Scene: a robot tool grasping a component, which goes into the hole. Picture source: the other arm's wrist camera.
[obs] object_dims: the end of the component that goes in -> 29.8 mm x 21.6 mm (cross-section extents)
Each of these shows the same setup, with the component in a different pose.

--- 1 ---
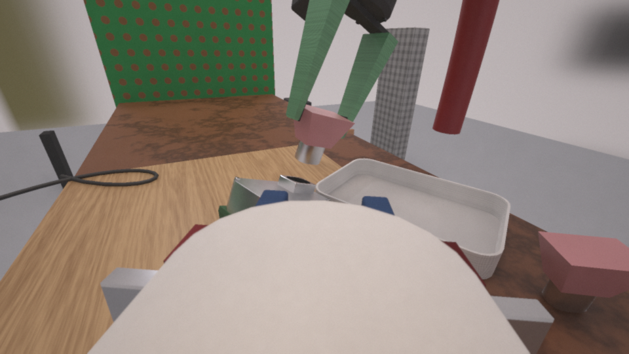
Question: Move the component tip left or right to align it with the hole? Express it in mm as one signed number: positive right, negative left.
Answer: -2.2
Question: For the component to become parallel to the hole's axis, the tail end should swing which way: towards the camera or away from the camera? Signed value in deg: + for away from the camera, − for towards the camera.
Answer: 12
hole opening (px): (298, 180)
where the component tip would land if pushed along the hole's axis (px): (300, 180)
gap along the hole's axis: 24.1 mm

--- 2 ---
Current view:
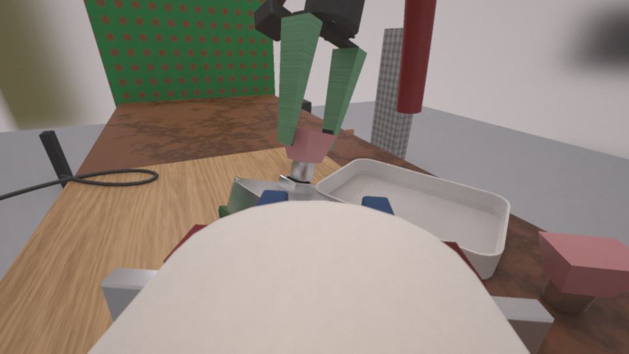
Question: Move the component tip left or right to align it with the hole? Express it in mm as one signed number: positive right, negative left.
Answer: -2.4
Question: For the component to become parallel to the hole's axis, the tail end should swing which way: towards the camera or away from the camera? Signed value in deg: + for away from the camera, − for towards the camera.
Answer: 0
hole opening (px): (298, 180)
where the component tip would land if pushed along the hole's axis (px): (300, 180)
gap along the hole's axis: 1.6 mm

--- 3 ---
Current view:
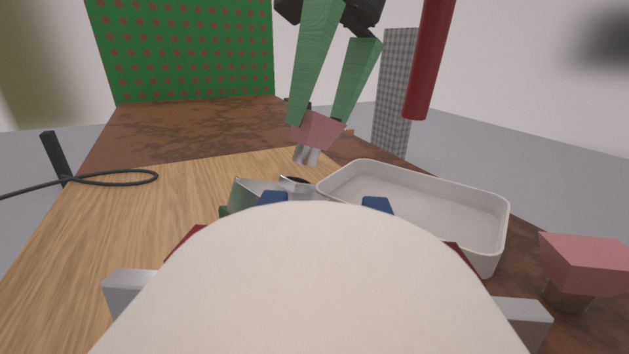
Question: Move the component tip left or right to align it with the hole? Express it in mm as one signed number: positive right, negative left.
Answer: 0.0
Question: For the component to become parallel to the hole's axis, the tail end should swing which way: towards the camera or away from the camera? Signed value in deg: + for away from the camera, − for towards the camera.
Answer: 0
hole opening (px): (298, 180)
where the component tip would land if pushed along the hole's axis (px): (298, 180)
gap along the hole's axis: 19.3 mm

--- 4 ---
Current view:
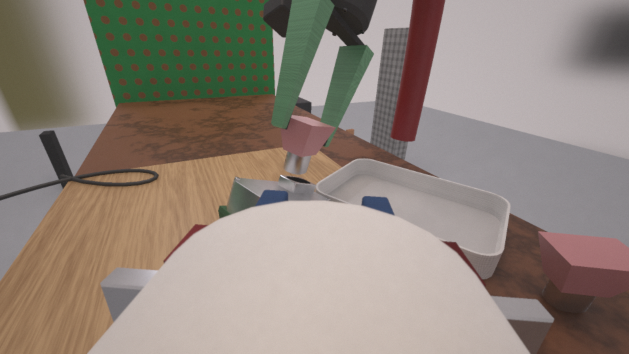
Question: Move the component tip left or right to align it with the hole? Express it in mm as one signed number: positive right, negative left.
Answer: 7.2
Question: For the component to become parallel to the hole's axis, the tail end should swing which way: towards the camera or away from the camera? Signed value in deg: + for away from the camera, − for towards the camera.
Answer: 8
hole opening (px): (298, 180)
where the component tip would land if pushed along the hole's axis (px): (291, 179)
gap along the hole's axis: 10.3 mm

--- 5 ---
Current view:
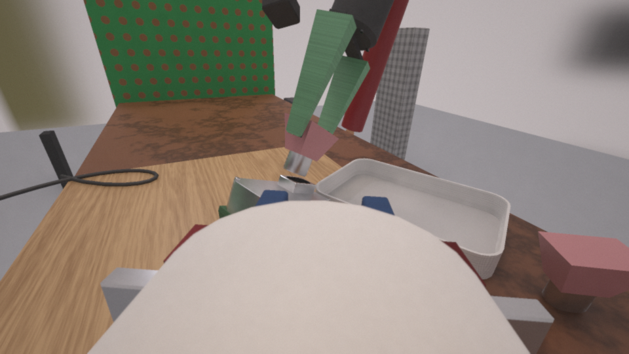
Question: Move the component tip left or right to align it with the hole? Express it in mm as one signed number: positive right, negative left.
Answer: 7.0
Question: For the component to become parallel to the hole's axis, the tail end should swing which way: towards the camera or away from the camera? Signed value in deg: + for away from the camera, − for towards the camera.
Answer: -6
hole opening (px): (298, 180)
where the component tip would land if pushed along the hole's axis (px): (292, 178)
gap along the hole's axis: 6.9 mm

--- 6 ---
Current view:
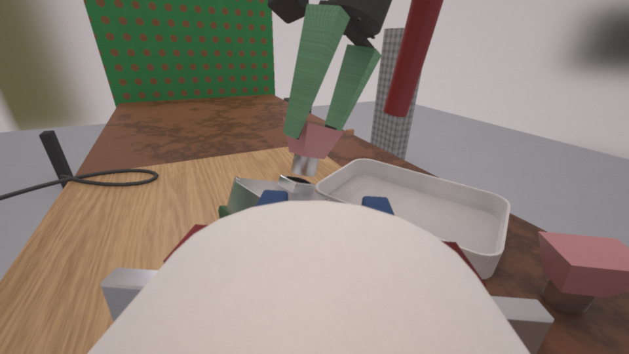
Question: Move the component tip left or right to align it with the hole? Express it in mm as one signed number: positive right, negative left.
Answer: -2.4
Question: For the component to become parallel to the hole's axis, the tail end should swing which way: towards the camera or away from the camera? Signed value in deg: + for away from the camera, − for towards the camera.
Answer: 1
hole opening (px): (298, 180)
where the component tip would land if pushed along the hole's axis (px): (300, 180)
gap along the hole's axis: 8.3 mm

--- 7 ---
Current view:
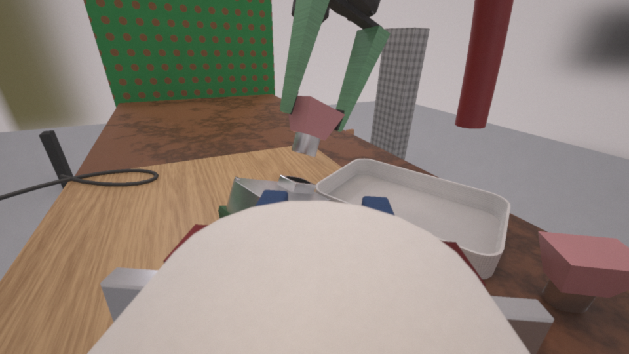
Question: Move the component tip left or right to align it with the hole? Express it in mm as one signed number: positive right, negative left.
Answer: 3.6
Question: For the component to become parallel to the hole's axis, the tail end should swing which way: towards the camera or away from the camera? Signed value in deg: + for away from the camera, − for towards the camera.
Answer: -6
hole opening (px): (298, 180)
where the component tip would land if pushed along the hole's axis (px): (295, 178)
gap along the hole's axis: 29.2 mm

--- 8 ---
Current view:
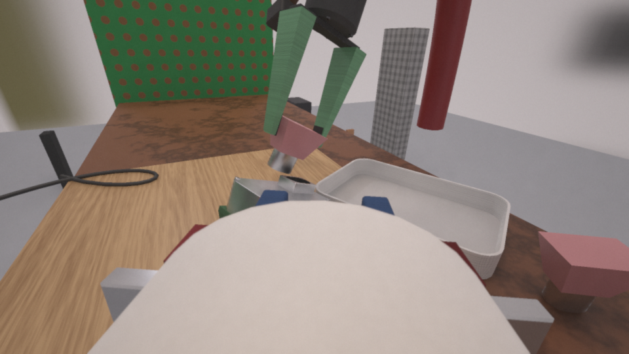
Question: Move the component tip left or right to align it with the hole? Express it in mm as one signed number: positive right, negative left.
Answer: 24.8
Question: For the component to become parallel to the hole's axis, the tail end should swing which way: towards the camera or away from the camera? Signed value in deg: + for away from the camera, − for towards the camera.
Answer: 2
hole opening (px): (298, 180)
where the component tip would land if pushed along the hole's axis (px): (277, 172)
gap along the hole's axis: 4.3 mm
